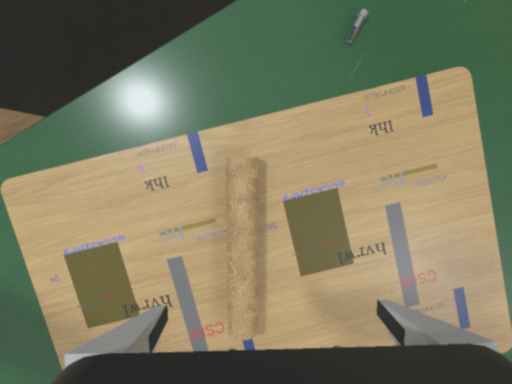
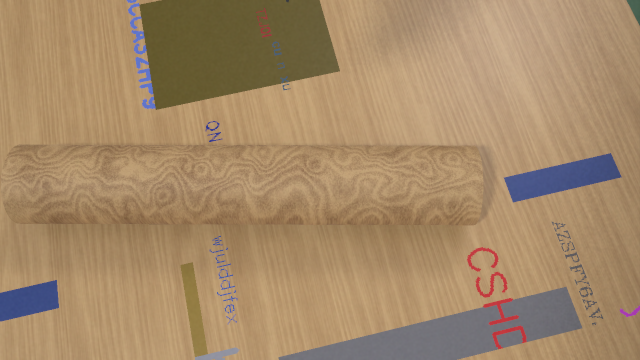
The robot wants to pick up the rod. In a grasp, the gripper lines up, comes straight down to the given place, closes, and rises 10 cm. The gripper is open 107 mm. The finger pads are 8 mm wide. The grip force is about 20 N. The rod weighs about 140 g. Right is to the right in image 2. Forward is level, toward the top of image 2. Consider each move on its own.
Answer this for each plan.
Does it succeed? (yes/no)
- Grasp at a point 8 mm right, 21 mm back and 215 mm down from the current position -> yes
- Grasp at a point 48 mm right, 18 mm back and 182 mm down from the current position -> no
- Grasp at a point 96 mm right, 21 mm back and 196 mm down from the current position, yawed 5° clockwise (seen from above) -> no
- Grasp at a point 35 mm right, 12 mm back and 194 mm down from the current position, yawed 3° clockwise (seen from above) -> no
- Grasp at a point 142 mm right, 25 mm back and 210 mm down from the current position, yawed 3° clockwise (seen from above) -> no
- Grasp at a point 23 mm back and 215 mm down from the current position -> yes
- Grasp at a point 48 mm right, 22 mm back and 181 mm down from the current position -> no
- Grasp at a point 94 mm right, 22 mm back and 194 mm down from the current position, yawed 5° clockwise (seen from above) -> no
